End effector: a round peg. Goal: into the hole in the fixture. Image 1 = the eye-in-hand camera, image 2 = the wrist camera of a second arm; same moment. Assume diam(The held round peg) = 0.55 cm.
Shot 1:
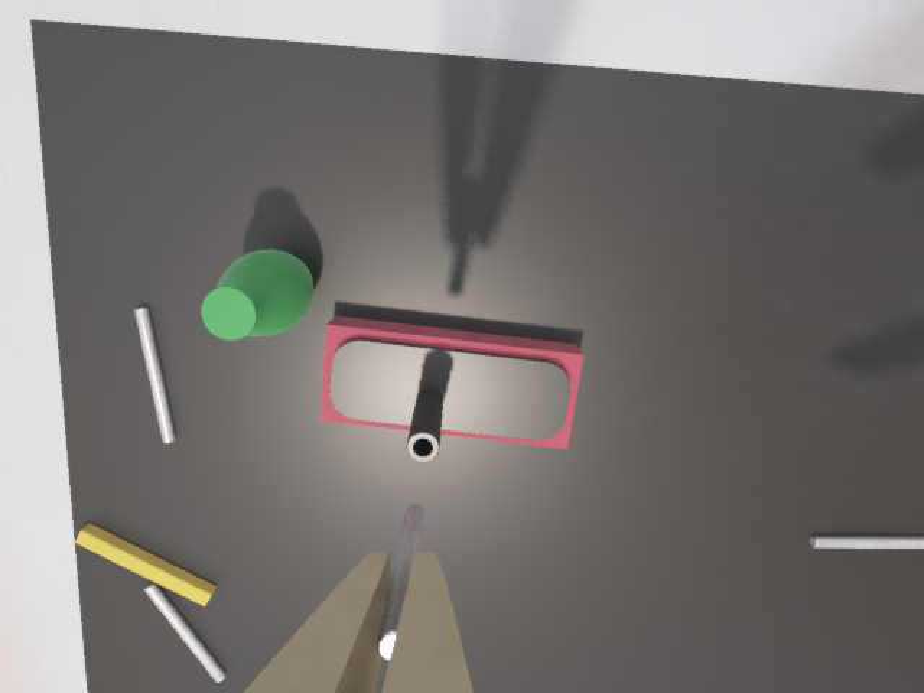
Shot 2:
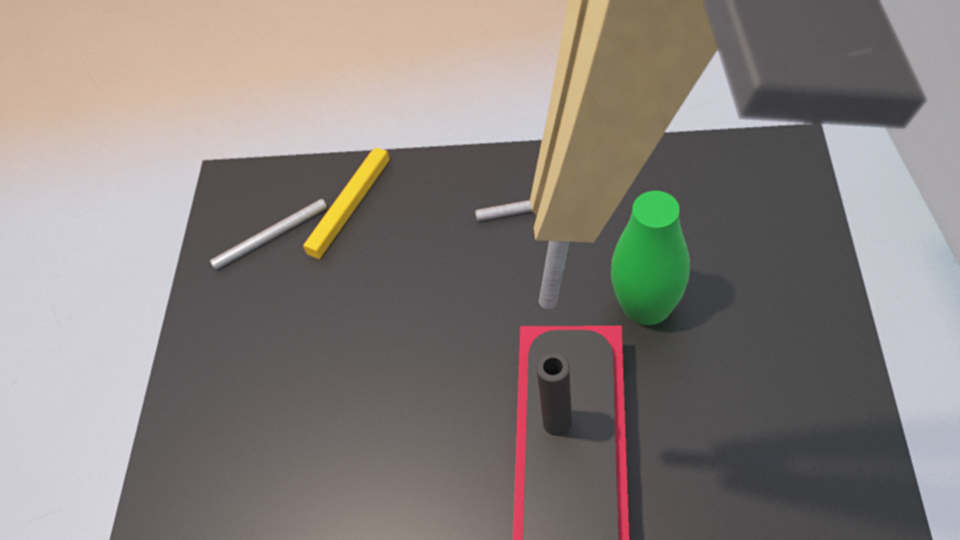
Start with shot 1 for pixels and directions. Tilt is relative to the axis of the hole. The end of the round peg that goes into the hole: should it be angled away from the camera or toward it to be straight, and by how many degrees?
Toward the camera, 8.0°
